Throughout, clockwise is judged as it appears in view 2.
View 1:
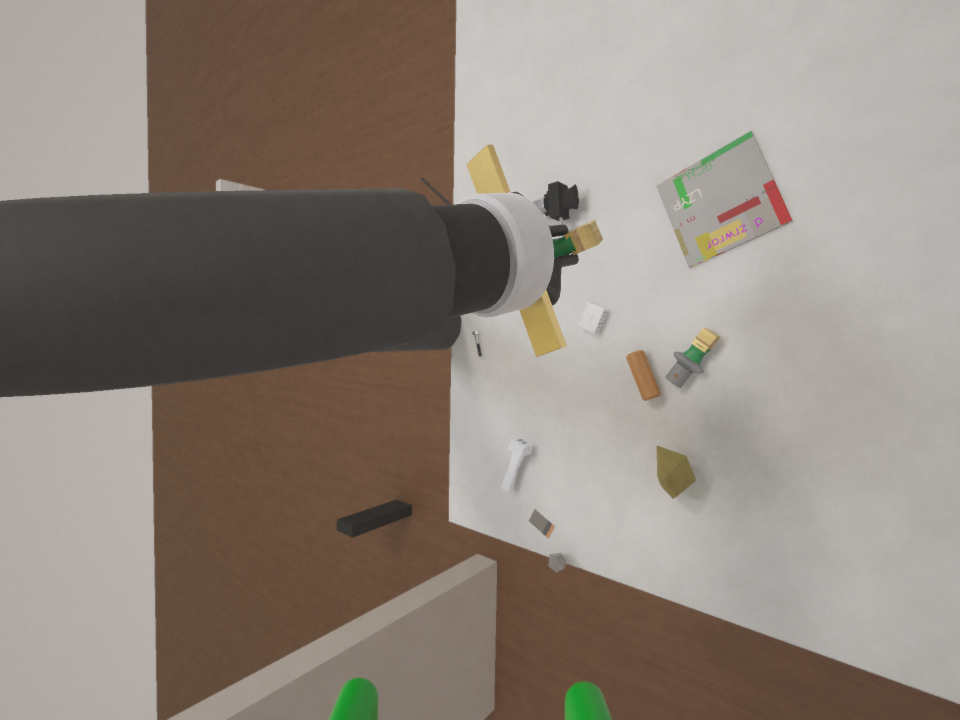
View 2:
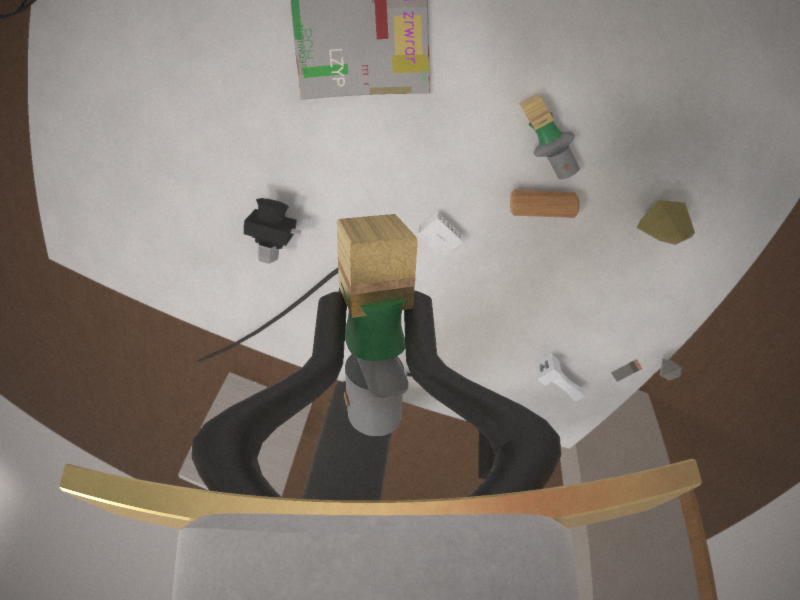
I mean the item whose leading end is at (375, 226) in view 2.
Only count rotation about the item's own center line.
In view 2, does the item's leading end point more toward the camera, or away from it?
toward

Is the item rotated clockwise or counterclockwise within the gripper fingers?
counterclockwise

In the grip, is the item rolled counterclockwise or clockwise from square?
counterclockwise
